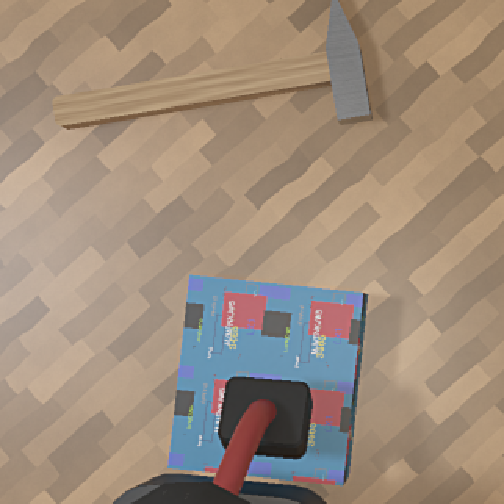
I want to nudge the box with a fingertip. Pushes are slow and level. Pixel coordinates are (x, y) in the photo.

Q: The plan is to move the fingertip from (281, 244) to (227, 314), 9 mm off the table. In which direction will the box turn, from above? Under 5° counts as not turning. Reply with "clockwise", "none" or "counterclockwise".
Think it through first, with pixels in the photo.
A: In the photo, it goes mostly down.
The center of mass is at (271, 378).
The push's line passes left of the center of mass.
Pushing down, left of the center of mass, turns it counterclockwise.
Answer: counterclockwise
